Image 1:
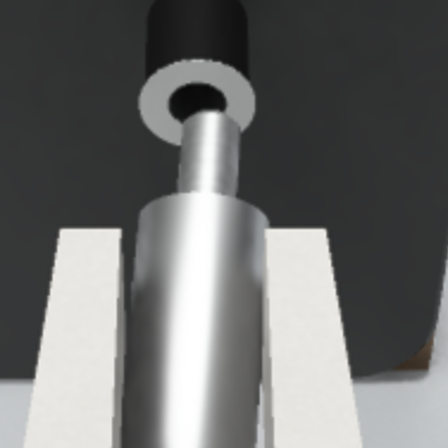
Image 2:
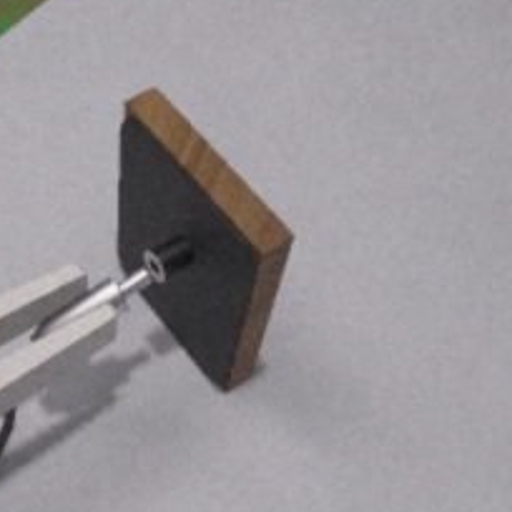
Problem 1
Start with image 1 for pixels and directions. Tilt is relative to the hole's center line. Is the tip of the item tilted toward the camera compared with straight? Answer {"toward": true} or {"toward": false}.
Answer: {"toward": true}
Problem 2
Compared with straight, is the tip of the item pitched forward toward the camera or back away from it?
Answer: The tip is pitched forward toward the camera.
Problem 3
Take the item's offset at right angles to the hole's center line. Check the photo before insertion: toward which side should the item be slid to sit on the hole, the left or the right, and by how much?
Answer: The left, 1 mm
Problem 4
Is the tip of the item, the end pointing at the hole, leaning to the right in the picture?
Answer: Yes
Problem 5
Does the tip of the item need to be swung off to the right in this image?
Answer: No.
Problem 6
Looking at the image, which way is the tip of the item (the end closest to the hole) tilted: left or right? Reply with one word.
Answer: right
